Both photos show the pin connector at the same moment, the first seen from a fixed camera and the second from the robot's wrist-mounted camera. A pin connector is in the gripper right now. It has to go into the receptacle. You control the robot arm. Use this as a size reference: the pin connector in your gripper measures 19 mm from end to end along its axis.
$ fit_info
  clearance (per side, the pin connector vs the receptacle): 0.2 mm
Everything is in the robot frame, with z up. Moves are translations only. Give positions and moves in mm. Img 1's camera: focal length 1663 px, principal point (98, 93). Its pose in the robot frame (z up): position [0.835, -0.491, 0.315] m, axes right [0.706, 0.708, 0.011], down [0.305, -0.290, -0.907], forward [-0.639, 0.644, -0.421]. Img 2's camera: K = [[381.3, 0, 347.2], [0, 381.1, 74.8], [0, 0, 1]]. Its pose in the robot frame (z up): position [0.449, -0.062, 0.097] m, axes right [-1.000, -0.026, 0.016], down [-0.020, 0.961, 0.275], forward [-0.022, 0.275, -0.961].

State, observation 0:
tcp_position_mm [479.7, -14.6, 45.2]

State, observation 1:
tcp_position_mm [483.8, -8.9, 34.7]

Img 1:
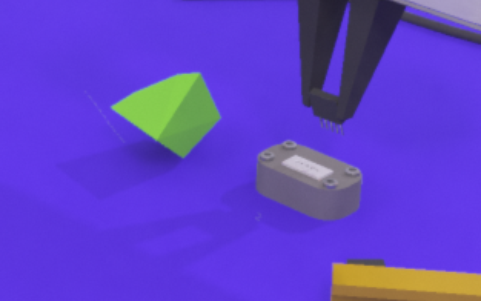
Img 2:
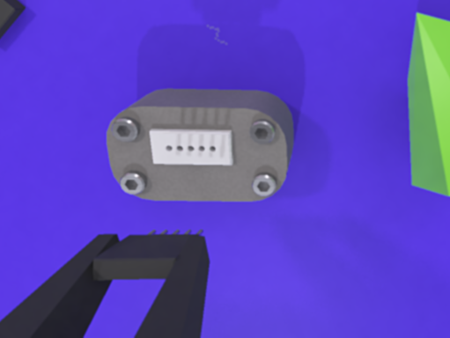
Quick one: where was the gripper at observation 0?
[479.7, -14.6, 45.2]
